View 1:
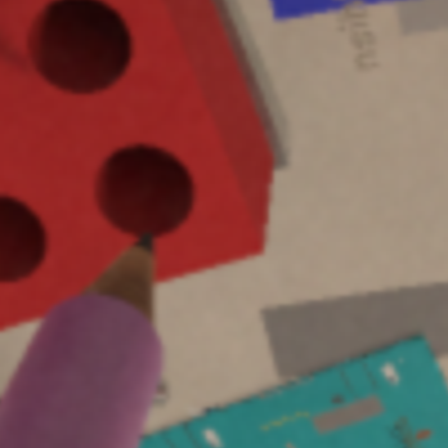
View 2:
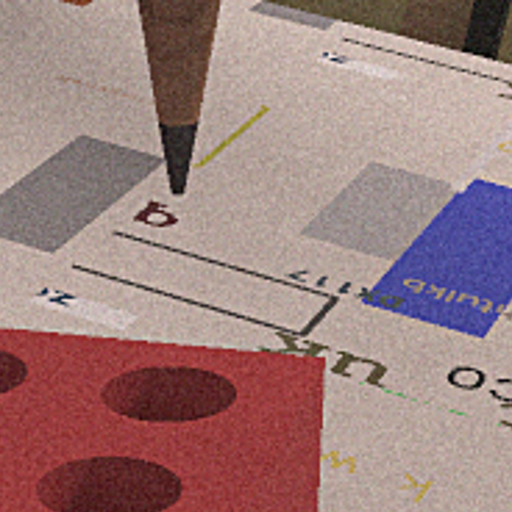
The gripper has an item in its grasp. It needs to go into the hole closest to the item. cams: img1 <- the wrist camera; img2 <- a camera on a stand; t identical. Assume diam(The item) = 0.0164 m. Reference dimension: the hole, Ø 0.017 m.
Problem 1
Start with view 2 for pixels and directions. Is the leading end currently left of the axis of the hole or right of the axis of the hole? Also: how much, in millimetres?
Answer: 0.9 mm right
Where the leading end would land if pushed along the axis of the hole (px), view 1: [166, 184]
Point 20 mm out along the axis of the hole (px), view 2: [169, 241]
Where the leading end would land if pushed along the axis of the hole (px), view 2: [175, 380]
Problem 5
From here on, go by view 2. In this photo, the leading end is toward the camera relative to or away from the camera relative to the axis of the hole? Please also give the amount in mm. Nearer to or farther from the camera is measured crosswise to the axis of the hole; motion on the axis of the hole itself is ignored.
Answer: 4.0 mm away
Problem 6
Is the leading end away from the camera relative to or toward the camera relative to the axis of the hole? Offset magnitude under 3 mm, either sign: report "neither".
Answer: Away
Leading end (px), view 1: [148, 237]
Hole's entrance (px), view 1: [144, 191]
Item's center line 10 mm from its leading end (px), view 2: [178, 113]
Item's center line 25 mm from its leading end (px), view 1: [117, 310]
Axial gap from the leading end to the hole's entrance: 24.6 mm
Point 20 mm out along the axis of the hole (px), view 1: [127, 234]
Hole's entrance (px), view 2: [168, 393]
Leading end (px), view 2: [177, 192]
